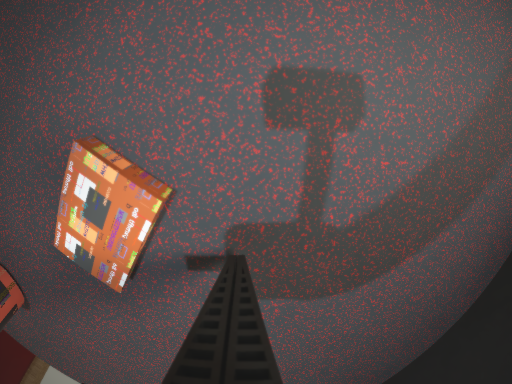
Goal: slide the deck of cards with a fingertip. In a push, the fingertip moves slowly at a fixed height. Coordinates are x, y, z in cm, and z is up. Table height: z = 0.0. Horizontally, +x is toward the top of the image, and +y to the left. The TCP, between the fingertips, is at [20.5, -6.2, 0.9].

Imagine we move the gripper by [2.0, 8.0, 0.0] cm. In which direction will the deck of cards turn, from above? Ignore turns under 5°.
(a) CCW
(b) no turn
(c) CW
b
